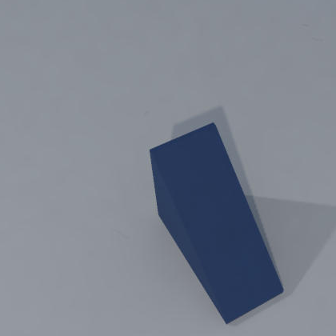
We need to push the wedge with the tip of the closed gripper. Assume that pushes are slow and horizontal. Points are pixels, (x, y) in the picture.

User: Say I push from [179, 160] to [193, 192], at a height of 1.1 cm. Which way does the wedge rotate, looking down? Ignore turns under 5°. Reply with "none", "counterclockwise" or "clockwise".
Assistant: none
